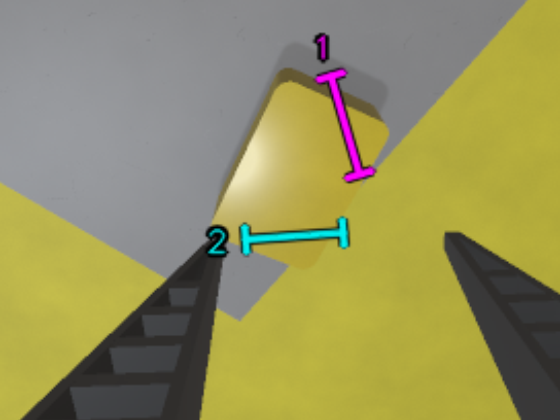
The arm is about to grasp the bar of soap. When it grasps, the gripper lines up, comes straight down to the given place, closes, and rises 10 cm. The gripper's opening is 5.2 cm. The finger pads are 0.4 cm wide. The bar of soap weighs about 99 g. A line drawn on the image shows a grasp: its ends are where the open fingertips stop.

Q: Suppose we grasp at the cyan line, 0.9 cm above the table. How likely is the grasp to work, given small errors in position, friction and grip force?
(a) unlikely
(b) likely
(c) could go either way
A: a
